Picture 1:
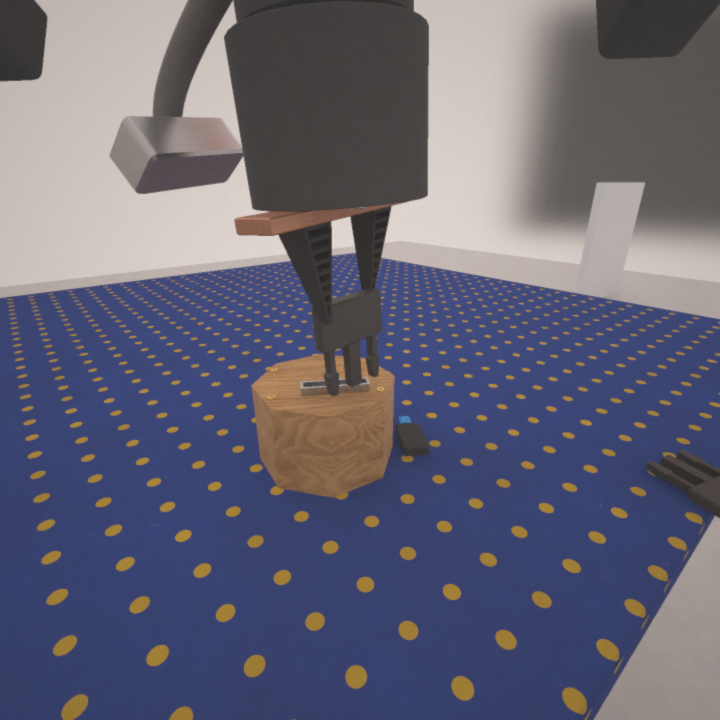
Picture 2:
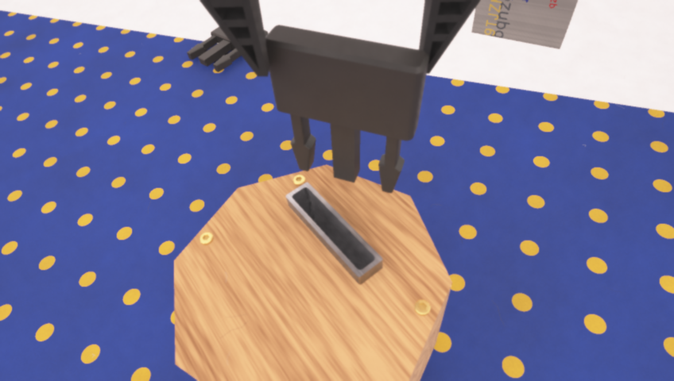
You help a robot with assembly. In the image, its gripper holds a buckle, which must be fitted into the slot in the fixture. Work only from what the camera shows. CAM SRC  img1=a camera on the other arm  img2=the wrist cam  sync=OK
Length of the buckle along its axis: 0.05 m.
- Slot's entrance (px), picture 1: (335, 382)
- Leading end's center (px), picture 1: (354, 384)
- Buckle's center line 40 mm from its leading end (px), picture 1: (348, 315)
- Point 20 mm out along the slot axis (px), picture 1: (334, 351)
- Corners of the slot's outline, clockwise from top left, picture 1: (303, 382), (365, 378), (367, 382), (303, 387)
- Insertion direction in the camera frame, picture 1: [0.01, 0.92, 0.40]
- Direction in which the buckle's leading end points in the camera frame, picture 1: [0.06, 0.90, 0.44]
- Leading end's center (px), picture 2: (346, 174)
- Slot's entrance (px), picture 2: (330, 225)
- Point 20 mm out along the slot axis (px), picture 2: (323, 186)
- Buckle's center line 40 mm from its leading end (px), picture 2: (344, 77)
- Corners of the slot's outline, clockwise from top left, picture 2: (290, 196), (306, 186), (376, 258), (359, 271)
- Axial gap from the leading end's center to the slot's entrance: 5.4 mm
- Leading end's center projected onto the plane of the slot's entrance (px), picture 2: (348, 185)
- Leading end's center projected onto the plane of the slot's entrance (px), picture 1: (354, 392)
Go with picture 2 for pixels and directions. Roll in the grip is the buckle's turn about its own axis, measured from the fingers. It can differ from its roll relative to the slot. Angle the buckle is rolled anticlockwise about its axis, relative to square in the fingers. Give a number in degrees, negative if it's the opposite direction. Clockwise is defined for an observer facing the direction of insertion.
-19.0
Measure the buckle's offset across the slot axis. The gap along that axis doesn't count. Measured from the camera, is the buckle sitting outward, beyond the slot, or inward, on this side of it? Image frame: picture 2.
Outward
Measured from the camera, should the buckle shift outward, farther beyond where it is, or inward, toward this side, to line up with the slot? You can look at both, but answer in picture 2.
Inward
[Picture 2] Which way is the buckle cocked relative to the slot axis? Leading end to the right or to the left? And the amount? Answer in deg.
Left, 3.4°
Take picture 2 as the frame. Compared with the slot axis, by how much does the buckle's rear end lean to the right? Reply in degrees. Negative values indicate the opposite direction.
3.4
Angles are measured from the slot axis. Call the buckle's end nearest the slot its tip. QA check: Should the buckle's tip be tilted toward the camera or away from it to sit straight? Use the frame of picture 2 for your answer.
The tip should be tilted 2.3° toward the camera.
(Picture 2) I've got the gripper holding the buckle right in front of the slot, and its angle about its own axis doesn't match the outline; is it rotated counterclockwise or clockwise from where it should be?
It's rotated 32.6° counterclockwise from where it should be.
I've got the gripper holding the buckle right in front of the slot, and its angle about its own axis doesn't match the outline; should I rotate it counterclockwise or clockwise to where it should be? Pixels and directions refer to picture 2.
Rotate it 32.6° clockwise.
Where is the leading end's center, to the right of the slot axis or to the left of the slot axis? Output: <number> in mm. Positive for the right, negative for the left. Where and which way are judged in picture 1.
10.8
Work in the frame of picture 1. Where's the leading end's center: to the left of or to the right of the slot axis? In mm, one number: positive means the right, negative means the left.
10.8
